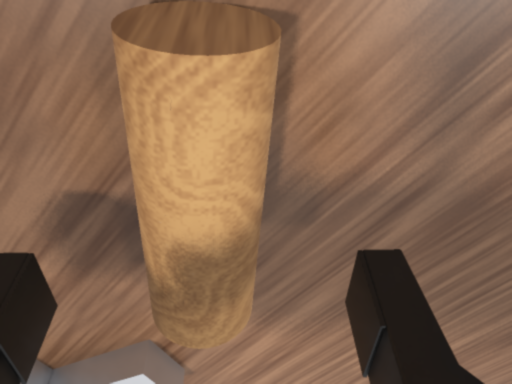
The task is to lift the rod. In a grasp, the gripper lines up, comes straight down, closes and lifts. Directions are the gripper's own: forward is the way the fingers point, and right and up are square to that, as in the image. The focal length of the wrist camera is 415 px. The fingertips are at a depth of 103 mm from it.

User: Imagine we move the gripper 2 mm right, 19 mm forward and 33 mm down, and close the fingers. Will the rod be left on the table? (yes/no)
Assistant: no

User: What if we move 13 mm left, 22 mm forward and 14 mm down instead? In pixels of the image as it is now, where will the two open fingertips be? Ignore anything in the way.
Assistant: [44, 252] and [288, 249]

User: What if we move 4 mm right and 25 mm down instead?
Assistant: [86, 338] and [349, 333]

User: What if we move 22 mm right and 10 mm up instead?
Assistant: [132, 252] and [449, 249]
